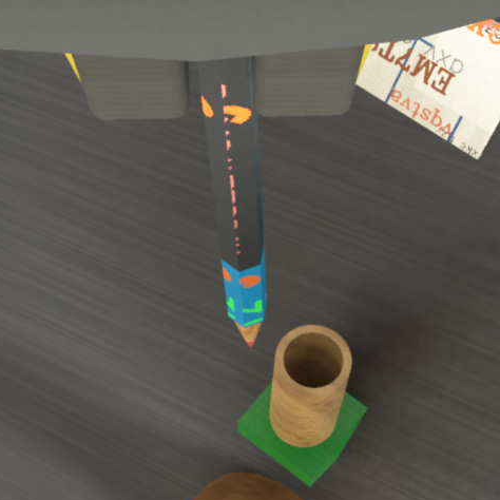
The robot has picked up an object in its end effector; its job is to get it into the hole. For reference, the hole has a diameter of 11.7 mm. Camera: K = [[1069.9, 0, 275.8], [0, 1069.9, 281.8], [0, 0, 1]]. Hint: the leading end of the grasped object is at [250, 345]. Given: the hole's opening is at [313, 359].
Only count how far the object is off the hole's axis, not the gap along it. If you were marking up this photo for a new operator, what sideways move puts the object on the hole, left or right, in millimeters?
Right, 12.2 mm
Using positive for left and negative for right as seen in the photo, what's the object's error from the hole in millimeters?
+12.2 mm
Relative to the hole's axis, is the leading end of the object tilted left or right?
right
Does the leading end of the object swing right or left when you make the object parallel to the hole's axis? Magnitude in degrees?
left, 3.1°
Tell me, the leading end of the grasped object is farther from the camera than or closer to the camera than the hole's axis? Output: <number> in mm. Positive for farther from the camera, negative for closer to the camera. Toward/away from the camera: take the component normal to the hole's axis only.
-1.6
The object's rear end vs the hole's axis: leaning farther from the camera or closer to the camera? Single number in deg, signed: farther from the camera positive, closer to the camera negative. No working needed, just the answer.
0.3
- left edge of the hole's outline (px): [283, 356]
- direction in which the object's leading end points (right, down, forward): [0.01, 0.46, 0.89]
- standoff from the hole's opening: 7.4 mm
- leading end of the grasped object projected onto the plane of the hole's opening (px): [249, 360]
